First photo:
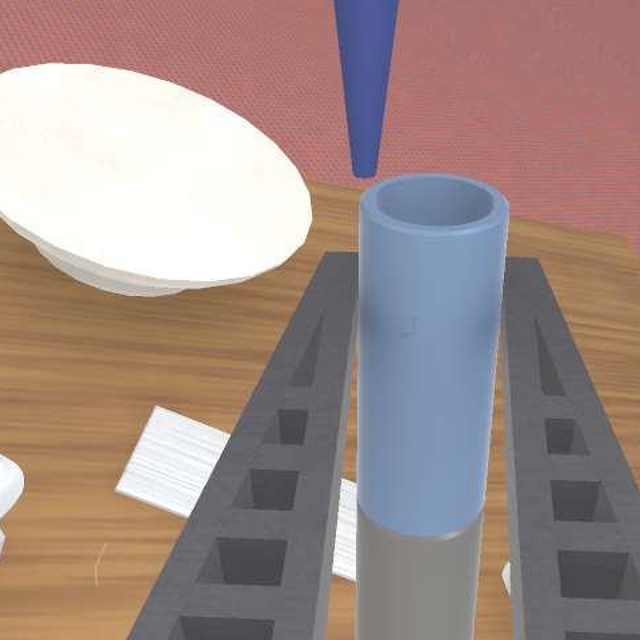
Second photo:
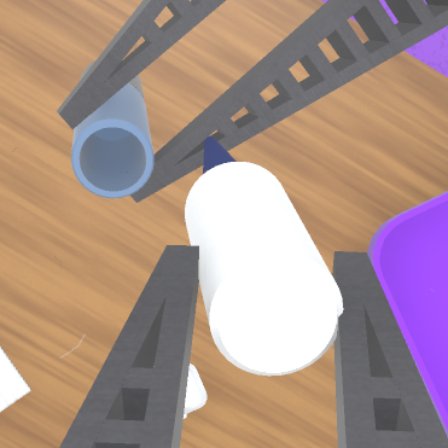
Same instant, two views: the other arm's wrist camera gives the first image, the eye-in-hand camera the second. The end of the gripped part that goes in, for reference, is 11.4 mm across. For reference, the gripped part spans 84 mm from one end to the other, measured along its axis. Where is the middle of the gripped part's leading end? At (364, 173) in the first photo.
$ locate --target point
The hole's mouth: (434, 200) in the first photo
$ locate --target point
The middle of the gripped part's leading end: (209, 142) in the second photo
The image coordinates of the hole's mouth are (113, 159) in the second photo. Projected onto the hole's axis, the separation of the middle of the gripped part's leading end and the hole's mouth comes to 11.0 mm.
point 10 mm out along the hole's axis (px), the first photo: (438, 118)
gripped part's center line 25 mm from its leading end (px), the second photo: (223, 178)
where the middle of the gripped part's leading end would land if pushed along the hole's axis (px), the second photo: (204, 128)
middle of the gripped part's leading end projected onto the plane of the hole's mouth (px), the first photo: (363, 275)
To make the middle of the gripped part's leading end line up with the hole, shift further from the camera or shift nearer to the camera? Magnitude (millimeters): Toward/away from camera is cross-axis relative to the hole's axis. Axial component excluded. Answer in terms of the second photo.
3.0 mm further
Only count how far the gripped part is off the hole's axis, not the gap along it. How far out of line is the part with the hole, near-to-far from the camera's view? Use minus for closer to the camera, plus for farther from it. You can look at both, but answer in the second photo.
-3.0 mm
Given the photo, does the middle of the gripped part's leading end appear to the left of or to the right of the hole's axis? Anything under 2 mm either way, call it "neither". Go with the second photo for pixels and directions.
right
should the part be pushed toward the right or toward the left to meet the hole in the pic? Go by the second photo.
toward the left
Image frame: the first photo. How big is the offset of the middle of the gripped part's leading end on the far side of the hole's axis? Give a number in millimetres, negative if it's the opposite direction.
-19.3
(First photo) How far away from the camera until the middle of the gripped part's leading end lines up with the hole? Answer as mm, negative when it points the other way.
19.3
